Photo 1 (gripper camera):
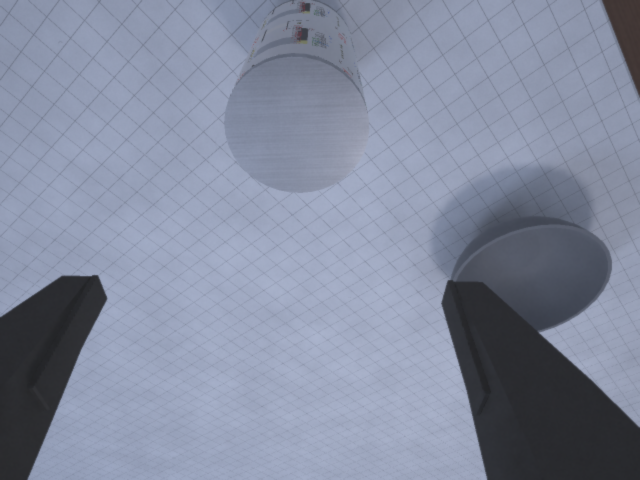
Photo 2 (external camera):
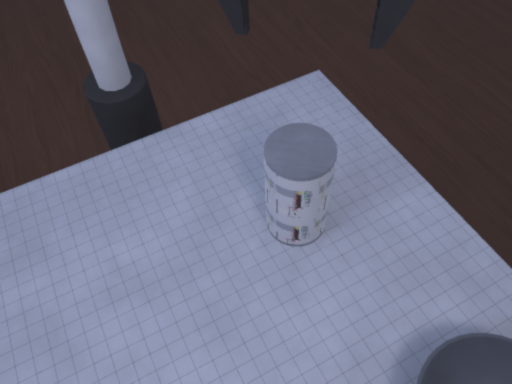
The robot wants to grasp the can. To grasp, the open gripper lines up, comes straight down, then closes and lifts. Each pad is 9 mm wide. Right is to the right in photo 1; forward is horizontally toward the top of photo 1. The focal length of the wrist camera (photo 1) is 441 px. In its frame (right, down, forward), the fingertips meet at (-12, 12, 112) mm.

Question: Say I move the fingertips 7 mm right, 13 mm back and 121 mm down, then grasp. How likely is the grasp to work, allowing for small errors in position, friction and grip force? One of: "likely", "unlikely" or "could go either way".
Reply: likely

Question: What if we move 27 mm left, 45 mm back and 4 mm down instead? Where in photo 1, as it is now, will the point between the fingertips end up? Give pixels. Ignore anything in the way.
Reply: (200, 377)

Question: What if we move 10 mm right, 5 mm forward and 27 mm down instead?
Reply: (316, 210)

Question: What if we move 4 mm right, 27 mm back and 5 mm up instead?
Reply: (294, 369)
